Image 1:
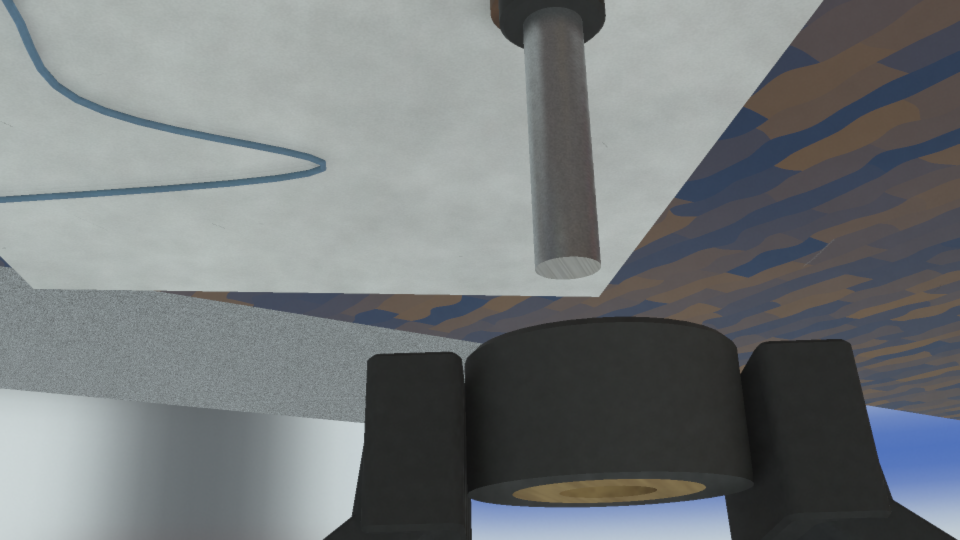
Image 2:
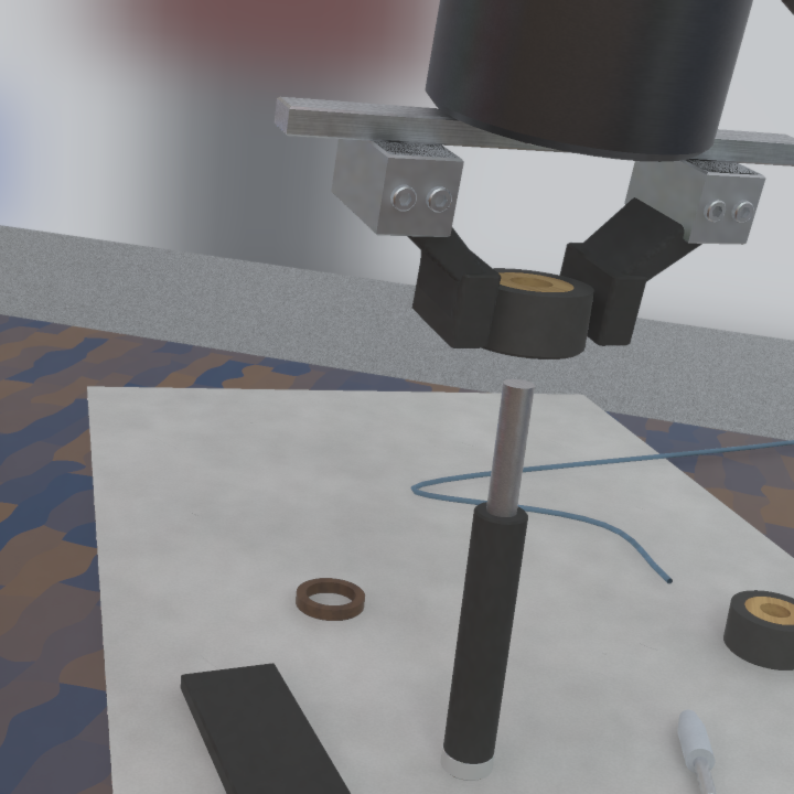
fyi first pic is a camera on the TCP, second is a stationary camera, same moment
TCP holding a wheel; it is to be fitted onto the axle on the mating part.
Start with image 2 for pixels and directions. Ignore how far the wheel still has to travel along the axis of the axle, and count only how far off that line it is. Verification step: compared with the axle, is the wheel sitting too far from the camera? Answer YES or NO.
NO
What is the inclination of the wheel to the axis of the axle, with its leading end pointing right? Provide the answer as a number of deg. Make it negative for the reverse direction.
0
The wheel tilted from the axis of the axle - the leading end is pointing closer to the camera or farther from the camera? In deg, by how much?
0 degrees
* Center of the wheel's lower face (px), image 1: [598, 354]
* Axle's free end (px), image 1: [567, 268]
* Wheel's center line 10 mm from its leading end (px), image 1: [604, 445]
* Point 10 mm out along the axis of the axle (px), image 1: [573, 350]
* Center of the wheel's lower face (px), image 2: [522, 342]
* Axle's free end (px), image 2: [518, 383]
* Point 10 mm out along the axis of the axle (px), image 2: [524, 344]
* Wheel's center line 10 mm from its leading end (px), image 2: [528, 302]
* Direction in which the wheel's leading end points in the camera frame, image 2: [-0.10, 0.95, 0.30]
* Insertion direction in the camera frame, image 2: [-0.10, 0.95, 0.30]
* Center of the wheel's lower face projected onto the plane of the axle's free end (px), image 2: [516, 388]
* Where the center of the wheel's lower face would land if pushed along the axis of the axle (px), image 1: [591, 257]
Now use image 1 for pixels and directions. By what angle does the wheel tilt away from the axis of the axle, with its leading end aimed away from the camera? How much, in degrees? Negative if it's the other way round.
0
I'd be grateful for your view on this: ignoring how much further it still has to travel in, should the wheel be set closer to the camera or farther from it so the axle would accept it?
farther
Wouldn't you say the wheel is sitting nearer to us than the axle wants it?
Yes
